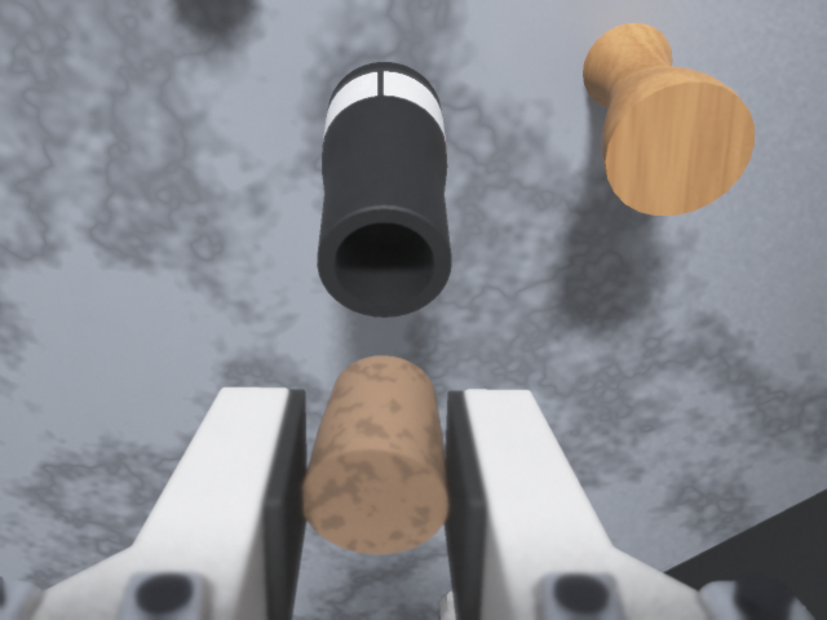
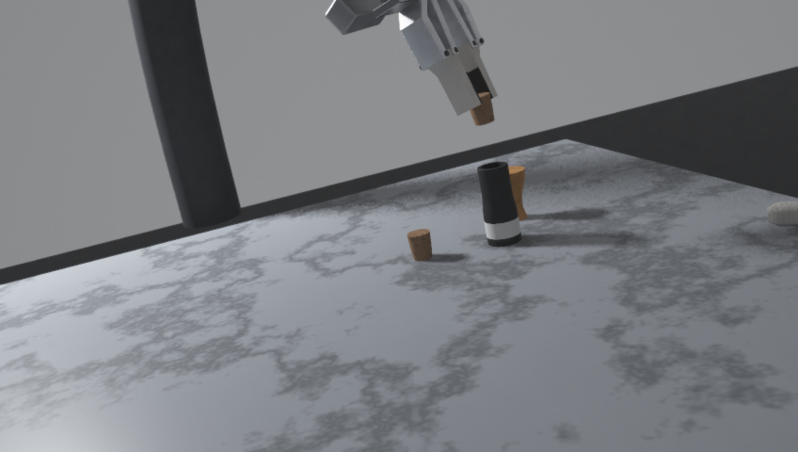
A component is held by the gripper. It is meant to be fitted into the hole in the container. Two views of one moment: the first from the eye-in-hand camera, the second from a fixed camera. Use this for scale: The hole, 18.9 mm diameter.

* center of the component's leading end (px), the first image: (384, 397)
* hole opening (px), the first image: (384, 265)
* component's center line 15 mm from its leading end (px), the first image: (377, 465)
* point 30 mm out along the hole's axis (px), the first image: (384, 371)
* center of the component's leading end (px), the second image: (485, 122)
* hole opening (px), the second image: (492, 165)
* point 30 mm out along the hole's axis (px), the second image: (486, 129)
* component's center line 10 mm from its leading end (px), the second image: (481, 110)
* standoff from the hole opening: 36.1 mm
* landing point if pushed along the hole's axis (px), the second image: (492, 165)
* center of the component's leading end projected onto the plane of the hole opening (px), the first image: (384, 265)
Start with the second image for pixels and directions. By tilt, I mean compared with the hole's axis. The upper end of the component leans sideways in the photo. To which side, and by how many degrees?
Left, 5°
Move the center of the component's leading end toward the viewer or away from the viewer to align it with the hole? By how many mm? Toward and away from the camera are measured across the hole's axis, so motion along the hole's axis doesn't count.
0.1 mm toward
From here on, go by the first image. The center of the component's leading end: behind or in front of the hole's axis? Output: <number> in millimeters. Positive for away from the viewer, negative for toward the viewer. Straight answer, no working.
-0.1
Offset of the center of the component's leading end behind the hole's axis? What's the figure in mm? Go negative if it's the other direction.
-0.1
